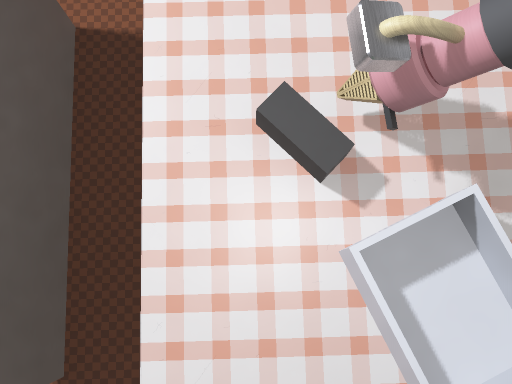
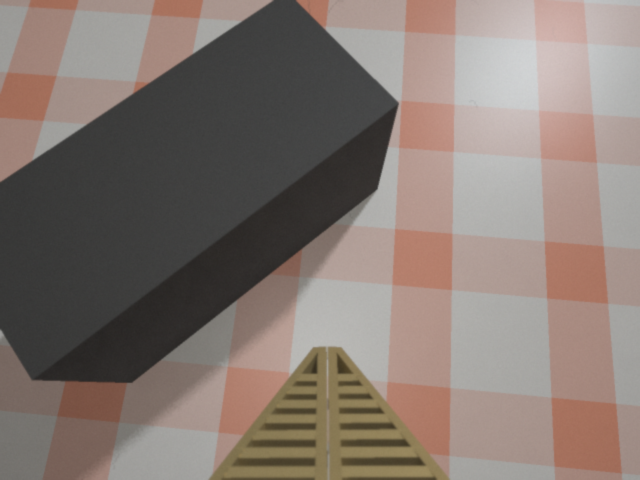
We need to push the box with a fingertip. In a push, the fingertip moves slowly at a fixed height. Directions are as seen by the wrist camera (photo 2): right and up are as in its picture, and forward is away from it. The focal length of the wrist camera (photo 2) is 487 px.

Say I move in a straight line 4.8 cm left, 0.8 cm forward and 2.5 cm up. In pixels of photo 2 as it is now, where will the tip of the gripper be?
(126, 261)

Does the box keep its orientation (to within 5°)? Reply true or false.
false

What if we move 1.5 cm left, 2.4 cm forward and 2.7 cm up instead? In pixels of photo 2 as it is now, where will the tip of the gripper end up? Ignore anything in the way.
(272, 250)

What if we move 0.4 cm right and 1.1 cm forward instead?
(344, 361)

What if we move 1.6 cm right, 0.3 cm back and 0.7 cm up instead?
(399, 347)

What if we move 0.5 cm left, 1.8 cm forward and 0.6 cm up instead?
(307, 332)

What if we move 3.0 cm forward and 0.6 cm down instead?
(325, 367)
